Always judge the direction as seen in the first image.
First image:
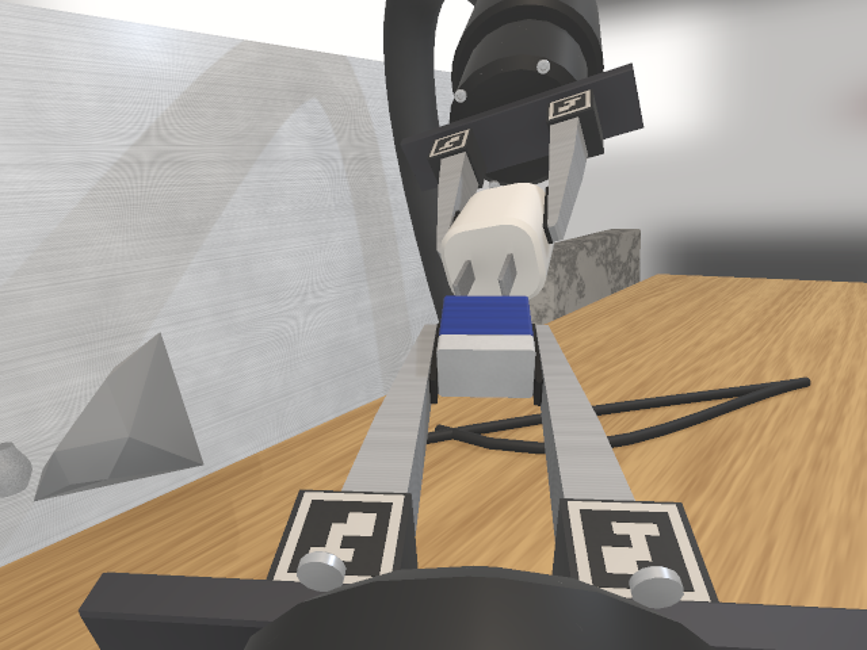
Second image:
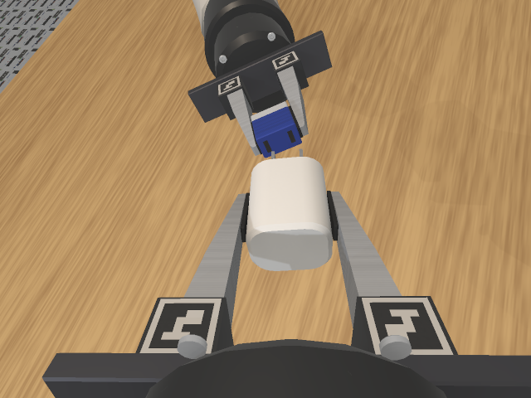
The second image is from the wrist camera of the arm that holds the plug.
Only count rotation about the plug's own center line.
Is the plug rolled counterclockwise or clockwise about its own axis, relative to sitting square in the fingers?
clockwise

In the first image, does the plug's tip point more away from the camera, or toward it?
toward
